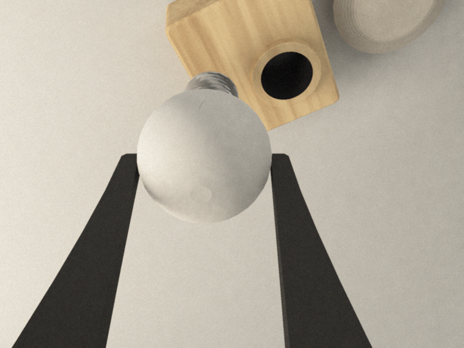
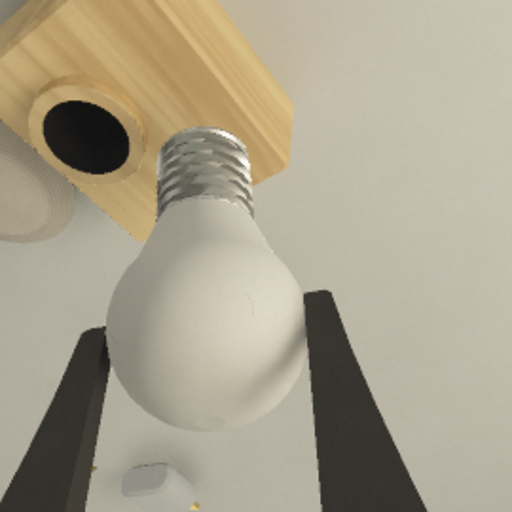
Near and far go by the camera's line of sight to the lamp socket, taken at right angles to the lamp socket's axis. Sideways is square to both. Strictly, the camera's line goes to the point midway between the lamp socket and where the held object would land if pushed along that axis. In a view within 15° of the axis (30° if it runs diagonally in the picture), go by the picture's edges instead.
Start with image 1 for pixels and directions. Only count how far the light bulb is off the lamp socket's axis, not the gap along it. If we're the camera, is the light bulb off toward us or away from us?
toward us
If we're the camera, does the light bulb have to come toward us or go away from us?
away from us
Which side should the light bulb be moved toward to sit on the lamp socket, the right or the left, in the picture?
right
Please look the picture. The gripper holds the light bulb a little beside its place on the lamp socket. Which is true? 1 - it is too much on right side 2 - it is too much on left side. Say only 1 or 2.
2
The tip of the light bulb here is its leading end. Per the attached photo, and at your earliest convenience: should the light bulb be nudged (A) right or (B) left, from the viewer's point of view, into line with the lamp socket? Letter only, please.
A
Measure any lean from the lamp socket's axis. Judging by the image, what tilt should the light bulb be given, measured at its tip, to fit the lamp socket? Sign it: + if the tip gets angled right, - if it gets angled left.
-4°
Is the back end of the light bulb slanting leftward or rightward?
It slants leftward.
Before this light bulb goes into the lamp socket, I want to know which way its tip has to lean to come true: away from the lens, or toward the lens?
Toward the lens
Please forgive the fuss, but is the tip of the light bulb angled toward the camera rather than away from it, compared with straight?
No
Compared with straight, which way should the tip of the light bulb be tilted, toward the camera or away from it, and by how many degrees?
Toward the camera, 10°
